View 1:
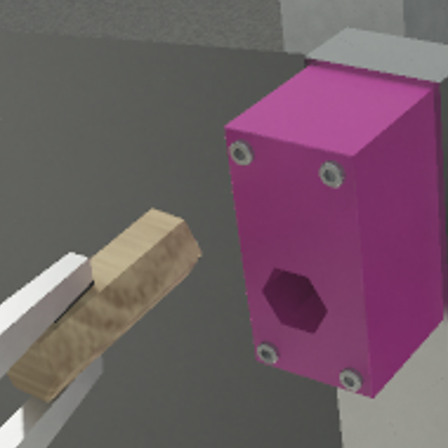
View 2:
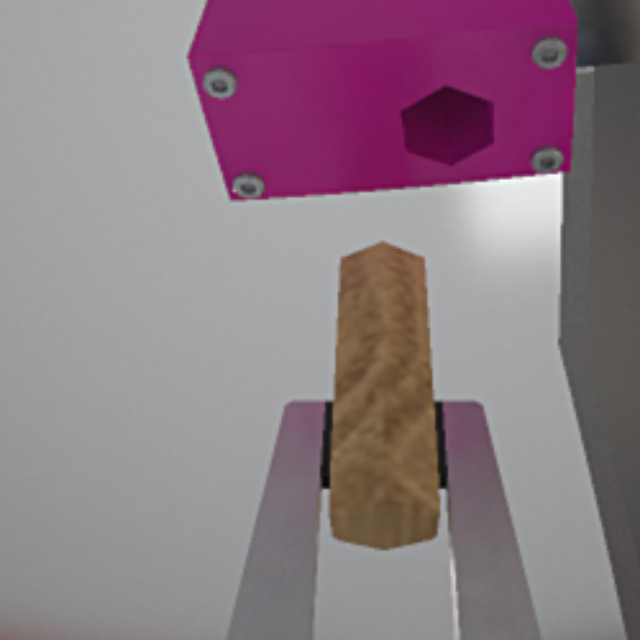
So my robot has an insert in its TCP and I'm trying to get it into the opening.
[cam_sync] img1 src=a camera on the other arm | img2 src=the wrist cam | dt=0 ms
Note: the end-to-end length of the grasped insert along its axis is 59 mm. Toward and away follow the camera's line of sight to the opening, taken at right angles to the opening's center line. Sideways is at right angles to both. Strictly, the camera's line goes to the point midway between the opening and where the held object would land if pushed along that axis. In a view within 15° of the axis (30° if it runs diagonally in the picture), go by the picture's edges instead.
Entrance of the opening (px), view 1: x=294, y=301
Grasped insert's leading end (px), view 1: x=172, y=240
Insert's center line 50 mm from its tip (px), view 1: x=50, y=346
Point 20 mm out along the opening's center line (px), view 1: x=250, y=342
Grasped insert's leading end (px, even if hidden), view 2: x=382, y=271
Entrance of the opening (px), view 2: x=448, y=127
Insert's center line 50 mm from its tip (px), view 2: x=384, y=481
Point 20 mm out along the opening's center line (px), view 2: x=457, y=199
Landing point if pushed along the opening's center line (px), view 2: x=382, y=237
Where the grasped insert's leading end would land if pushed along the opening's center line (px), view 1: x=194, y=222
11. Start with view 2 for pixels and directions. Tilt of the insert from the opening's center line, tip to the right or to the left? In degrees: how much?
Right, 0.1°
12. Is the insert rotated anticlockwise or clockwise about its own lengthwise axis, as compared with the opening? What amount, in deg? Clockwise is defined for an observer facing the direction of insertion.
Clockwise, 6.0°
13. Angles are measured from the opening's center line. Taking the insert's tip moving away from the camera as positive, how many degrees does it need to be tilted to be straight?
-2.7°
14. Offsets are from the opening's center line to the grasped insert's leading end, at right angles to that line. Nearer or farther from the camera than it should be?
farther
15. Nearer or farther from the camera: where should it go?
nearer
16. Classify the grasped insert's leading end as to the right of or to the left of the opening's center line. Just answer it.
Left
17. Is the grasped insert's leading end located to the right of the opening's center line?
No
